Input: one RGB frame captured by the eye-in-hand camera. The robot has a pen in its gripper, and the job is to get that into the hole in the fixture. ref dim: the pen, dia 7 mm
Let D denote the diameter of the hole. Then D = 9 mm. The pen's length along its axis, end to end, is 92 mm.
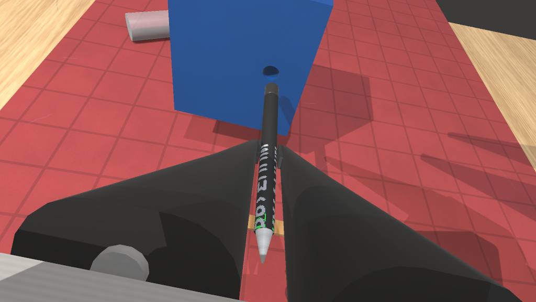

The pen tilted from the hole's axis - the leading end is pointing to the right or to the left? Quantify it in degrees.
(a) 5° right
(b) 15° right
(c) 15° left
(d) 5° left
d
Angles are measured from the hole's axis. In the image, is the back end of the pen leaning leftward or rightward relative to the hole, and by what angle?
Rightward, 5°
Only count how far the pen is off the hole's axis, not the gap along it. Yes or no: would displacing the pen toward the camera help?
Yes
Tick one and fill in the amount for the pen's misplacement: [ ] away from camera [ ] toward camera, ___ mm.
Away from camera, 2.4 mm
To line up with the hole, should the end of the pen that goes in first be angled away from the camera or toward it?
toward
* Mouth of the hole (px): [270, 73]
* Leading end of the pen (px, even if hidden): [271, 87]
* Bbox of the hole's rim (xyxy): [262, 65, 279, 80]
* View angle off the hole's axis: 37°
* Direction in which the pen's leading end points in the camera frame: [0.04, -0.75, 0.66]
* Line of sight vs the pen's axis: 37°
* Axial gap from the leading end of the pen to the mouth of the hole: 8.1 mm
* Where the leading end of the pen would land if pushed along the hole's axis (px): [273, 77]
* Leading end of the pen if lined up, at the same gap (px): [268, 82]
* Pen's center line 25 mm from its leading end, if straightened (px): [265, 120]
